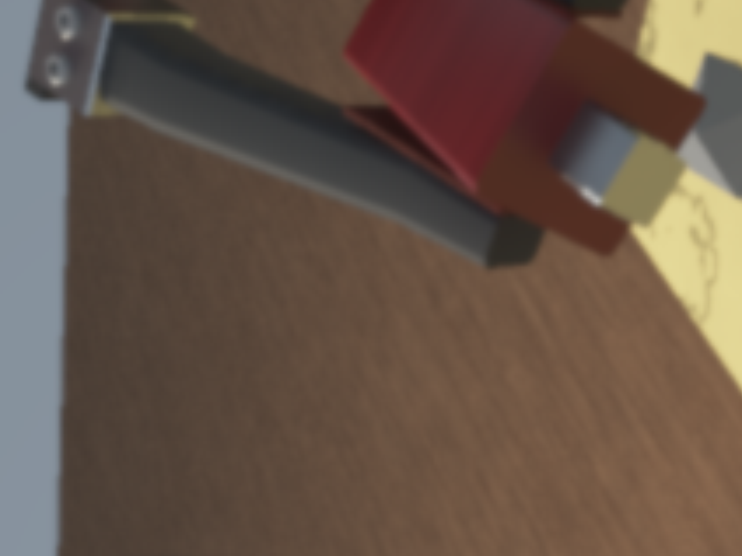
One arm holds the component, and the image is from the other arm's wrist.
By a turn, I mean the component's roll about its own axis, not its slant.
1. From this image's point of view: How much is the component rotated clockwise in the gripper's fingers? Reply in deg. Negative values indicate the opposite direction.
+16.4
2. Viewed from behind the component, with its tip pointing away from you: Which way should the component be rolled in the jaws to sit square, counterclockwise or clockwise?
clockwise
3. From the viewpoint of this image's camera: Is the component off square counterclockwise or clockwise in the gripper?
clockwise
